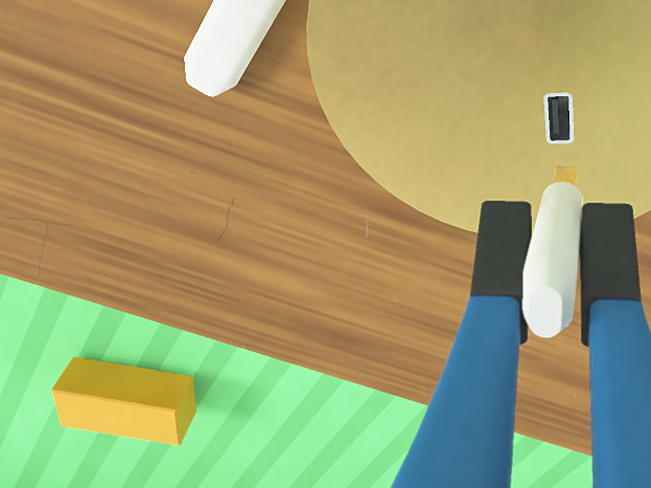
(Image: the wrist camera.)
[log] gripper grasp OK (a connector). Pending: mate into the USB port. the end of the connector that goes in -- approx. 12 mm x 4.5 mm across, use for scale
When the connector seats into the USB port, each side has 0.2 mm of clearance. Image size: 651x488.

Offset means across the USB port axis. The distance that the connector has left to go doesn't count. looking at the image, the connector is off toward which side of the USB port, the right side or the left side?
the right side

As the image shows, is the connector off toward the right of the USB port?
Yes

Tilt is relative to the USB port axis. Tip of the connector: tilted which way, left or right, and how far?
4° to the right

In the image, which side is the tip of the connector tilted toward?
Right

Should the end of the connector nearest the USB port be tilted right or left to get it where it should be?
left

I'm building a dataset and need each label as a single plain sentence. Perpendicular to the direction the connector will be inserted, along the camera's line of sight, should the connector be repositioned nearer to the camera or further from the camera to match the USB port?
It should be repositioned nearer to the camera.

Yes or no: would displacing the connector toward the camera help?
Yes

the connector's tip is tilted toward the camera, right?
no

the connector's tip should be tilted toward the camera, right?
yes

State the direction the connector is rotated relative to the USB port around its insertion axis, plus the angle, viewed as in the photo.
clockwise, 3°

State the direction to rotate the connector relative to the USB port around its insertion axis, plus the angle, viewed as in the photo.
counterclockwise, 3°

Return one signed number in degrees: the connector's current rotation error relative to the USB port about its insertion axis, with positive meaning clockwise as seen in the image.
3
